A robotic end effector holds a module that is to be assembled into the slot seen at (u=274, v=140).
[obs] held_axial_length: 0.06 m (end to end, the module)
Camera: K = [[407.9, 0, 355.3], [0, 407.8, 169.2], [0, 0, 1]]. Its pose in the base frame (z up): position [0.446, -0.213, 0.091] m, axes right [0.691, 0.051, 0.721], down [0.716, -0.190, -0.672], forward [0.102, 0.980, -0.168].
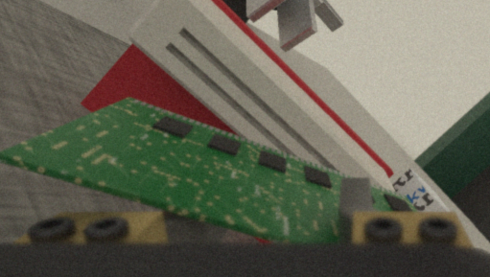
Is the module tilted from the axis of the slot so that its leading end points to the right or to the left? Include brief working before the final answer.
Leading end at (280, 153)
50 mm back along its center line: (278, 217)
If it were straight, that would be at (268, 227)
The difference has a component of 8.6 px to the right
At about 4.7 px/mm, that's 8.6 / 4.7 = 1.8 mm
Its rear end leans asin(1.8 / 50) = 2° that way, so its leading end points to the left
So: left
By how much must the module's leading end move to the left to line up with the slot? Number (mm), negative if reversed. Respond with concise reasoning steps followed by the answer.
Leading end at (280, 153), slot at (274, 140)
Gap along the axis ≈ 20.7 mm
Pushed straight in, it lands at (283, 135)
Its miss has a component of 7.8 px to the right
Scale that way ≈ 2.7 px/mm
Offset = 7.8 / 2.7 = 2.9 mm
So: 2.9
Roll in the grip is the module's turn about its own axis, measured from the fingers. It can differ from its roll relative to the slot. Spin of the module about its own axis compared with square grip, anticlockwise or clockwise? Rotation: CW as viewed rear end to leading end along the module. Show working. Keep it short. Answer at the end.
Across its leading end, its midline runs from (137, 102) to (399, 195)
Square in the fingers, that would run from (134, 159) to (411, 147)
So it's rolled about 24° clockwise
So: clockwise
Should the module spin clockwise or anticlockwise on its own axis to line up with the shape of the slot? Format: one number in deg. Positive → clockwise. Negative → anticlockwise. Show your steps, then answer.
Across its leading end, its midline runs from (137, 102) to (399, 195)
Matched to the slot, that would run from (165, 51) to (371, 233)
So it's rolled about 23° anticlockwise
So: 23
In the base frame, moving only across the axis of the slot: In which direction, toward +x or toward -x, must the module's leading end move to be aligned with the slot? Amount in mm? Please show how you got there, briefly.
Move to the right ≈ -2.9 mm, along [0.82, 0.21, 0.54]
Move away from the viewer ≈ 2.5 mm, along [0.52, 0.13, -0.84]
x: -2.9 × 0.82 + 2.5 × 0.52 = -1.1 mm
So: 1.1 mm -x
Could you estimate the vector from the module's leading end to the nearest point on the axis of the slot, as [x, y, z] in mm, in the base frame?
[-1.1, -0.3, -3.7]
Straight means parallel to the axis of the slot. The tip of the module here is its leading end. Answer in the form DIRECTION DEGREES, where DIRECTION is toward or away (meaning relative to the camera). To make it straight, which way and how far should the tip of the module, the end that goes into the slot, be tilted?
toward 3
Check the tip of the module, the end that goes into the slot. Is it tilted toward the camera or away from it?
Away from it
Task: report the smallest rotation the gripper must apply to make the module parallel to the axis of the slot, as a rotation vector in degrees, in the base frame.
[4, 1, 0]
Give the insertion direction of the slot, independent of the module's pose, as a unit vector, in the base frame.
[-0.24, 0.97, 0.00]
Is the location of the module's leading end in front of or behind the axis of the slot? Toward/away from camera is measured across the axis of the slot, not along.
in front
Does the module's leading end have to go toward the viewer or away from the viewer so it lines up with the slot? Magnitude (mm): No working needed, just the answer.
2.5 mm away
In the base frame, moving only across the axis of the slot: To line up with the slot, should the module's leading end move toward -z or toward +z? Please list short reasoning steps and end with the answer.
Move to the right ≈ -2.9 mm, along [0.82, 0.21, 0.54]
Move away from the viewer ≈ 2.5 mm, along [0.52, 0.13, -0.84]
z: -2.9 × 0.54 + 2.5 × -0.84 = -3.7 mm
So: -z
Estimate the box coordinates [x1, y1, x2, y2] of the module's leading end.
[136, 99, 400, 197]
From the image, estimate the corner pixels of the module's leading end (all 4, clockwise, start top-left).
(137, 99), (400, 193), (398, 197), (136, 104)
